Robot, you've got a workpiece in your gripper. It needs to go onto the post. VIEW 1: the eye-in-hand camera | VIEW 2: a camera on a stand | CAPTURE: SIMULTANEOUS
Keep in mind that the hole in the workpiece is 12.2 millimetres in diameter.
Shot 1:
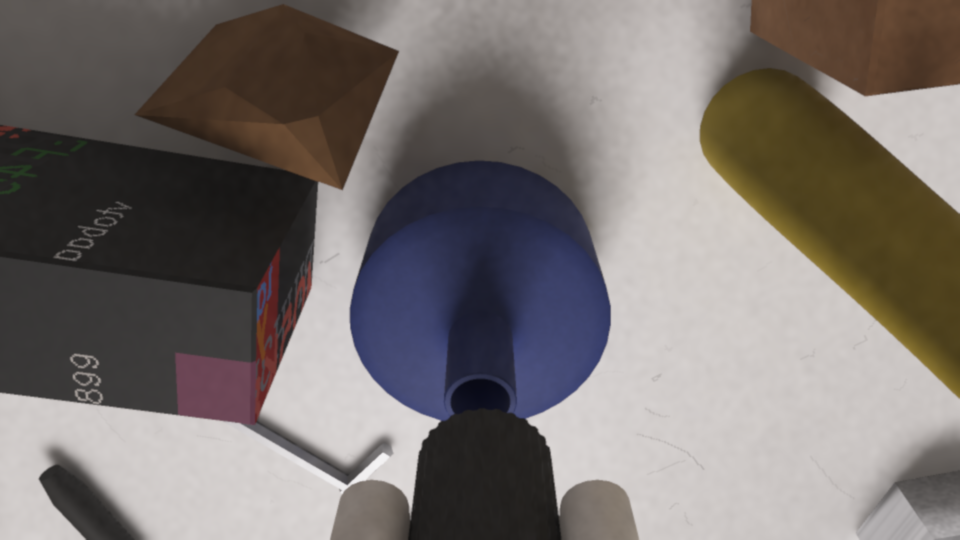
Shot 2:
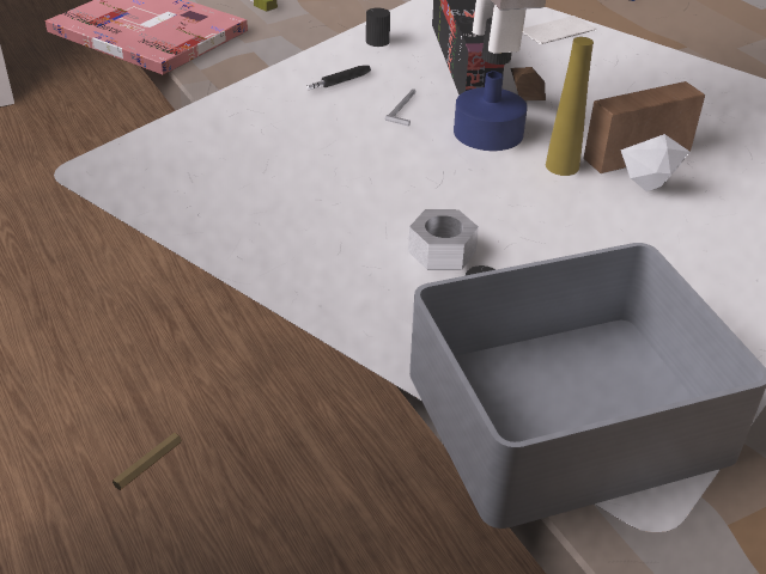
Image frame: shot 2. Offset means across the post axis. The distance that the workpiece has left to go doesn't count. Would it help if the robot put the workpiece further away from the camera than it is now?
Yes

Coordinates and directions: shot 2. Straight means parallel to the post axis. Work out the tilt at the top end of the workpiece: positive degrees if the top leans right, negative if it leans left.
+2°

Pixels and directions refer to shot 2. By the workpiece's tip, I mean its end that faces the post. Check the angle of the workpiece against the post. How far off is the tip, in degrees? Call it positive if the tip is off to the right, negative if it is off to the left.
-2°
